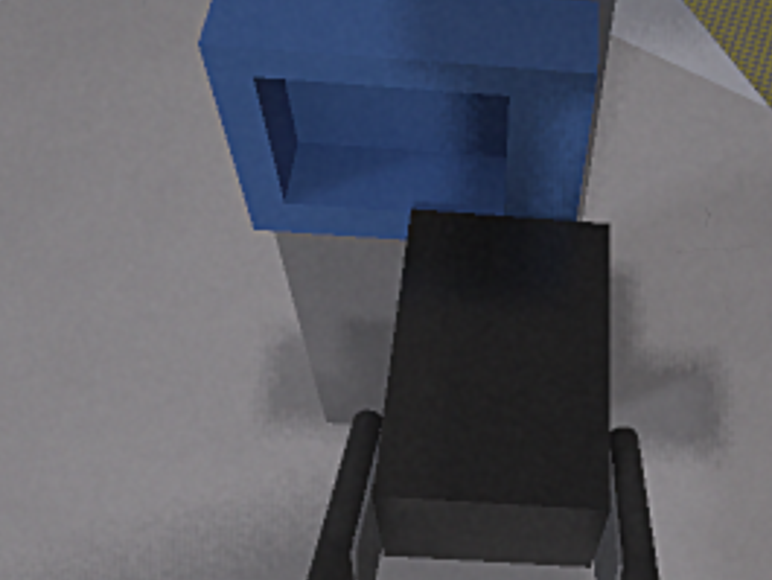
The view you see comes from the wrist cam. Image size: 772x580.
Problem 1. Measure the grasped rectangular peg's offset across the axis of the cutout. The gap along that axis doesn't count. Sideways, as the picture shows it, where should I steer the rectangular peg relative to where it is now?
Further left

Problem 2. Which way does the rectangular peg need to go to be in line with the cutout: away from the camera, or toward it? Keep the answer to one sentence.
It needs to go toward the camera.

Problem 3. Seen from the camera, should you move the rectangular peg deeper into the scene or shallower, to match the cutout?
Shallower
